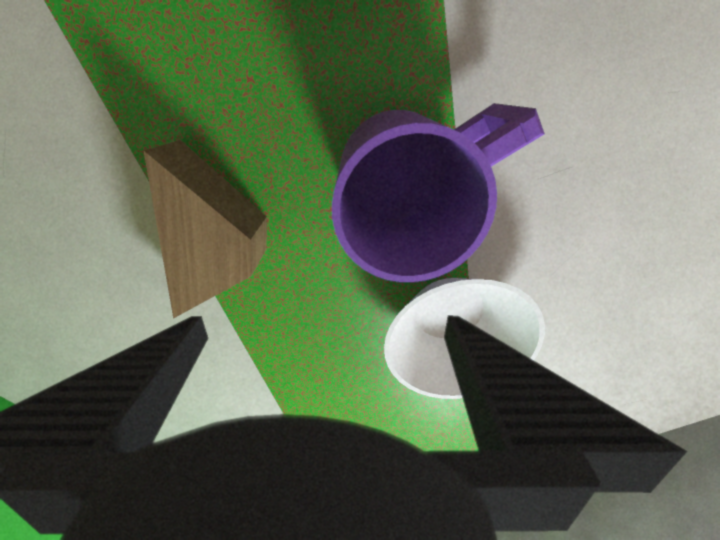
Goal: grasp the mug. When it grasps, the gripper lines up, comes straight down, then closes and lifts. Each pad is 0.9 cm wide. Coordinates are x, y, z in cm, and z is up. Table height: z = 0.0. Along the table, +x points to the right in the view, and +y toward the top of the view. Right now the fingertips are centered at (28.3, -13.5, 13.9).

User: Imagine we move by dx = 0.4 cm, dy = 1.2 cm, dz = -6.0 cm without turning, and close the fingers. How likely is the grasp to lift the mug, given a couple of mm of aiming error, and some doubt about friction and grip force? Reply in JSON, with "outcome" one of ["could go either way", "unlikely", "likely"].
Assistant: {"outcome": "could go either way"}
